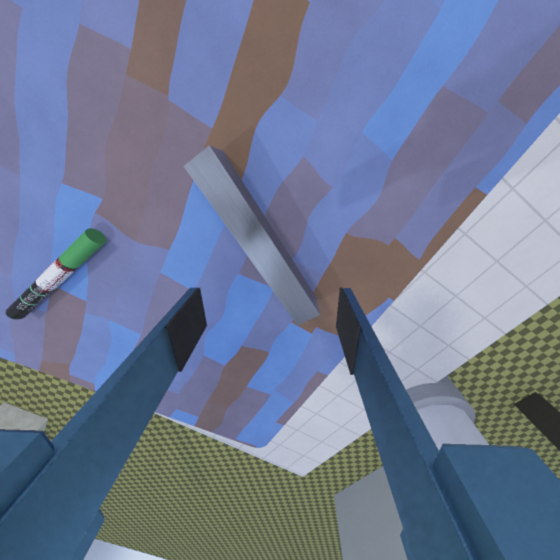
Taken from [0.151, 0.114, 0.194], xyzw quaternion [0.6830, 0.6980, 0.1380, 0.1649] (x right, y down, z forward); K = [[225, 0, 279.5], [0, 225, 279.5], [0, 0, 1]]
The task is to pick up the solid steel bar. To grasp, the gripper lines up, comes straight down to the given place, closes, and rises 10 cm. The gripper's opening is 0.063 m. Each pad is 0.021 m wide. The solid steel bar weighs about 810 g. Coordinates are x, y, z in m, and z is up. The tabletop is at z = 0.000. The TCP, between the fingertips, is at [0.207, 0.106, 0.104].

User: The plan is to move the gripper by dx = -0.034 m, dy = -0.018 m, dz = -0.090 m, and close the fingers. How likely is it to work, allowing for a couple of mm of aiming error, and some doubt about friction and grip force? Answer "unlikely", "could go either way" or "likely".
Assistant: could go either way

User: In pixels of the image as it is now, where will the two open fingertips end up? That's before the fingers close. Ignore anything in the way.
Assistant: [215, 207] and [296, 206]
